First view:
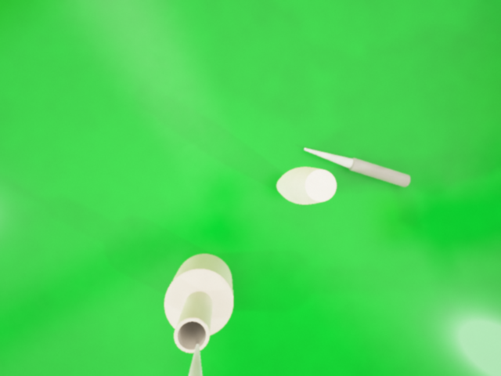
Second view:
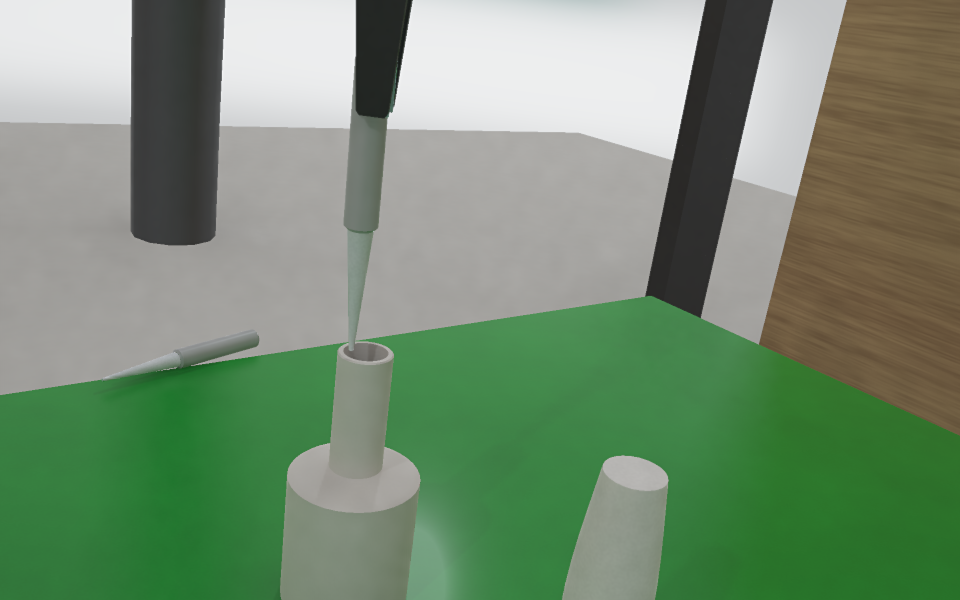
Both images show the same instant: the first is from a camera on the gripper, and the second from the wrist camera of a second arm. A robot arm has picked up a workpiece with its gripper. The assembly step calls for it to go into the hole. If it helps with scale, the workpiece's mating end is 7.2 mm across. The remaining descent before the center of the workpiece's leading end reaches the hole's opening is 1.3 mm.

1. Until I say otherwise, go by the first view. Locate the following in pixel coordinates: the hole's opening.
x=191, y=335
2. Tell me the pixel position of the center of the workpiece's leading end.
x=197, y=345
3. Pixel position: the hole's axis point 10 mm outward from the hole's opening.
x=189, y=346
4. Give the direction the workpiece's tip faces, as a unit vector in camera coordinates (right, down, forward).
[-0.14, 0.02, 0.99]
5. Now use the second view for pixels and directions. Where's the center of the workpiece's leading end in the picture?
x=351, y=349
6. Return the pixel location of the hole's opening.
x=366, y=351
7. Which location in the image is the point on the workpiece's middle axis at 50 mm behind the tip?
x=364, y=178
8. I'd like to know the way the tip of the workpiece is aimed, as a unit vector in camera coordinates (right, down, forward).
[-0.13, 0.92, 0.38]
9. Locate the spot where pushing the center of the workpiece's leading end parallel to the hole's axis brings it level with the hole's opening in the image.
x=350, y=353
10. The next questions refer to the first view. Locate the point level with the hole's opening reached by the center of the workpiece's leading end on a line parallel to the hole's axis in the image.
x=197, y=344
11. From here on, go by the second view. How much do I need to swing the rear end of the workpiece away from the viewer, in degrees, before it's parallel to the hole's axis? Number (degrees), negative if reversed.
+3
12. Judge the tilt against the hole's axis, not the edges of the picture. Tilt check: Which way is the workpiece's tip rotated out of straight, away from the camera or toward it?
The tip is rotated 3° away from the camera.
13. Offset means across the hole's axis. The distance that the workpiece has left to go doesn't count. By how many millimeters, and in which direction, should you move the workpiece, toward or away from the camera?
2 mm away from the camera
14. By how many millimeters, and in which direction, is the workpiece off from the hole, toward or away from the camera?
2 mm toward the camera
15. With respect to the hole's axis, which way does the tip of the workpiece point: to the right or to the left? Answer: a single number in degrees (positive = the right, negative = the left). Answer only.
0
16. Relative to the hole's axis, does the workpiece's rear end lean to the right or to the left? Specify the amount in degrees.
0°
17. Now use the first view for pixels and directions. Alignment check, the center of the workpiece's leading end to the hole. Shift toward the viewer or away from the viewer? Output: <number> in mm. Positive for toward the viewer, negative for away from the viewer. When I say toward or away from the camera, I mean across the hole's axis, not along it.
+3
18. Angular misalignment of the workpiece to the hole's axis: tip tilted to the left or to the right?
Left
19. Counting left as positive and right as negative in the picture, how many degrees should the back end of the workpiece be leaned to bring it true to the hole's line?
3°
